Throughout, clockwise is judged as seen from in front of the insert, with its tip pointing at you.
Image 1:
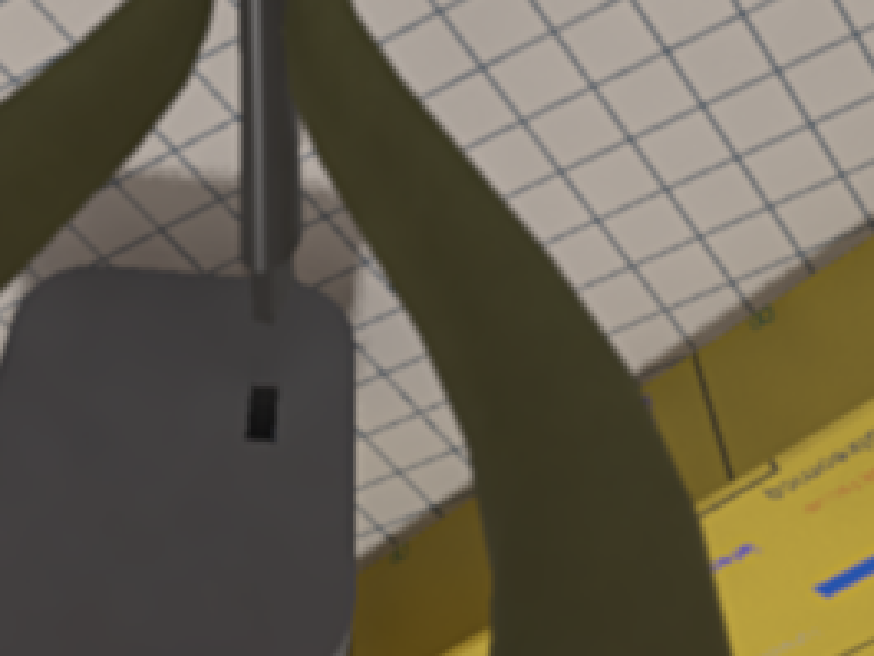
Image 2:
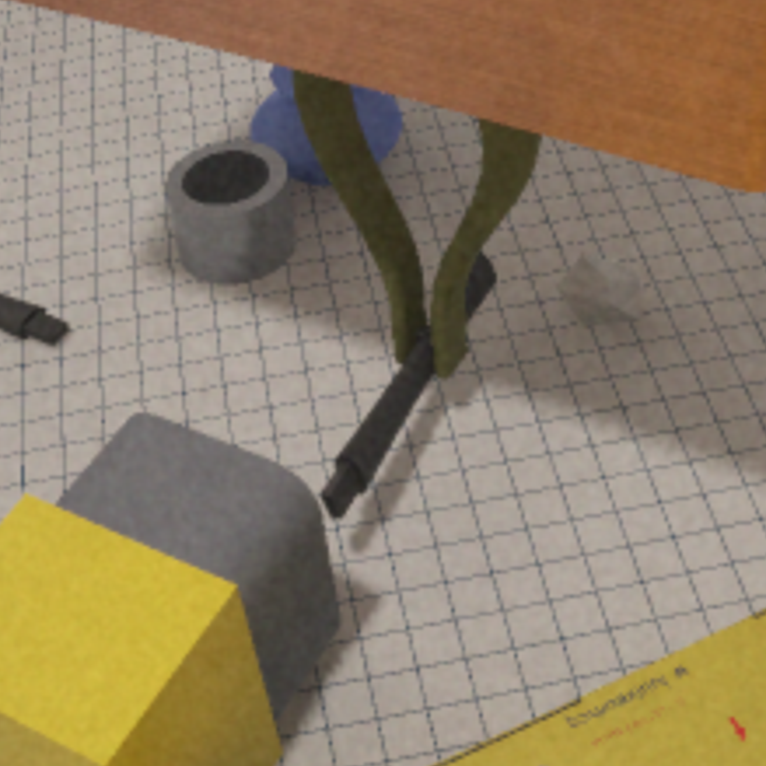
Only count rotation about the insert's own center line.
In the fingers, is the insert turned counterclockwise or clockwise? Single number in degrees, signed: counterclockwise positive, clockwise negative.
+18
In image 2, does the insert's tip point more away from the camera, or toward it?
toward
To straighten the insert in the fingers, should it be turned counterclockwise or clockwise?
clockwise
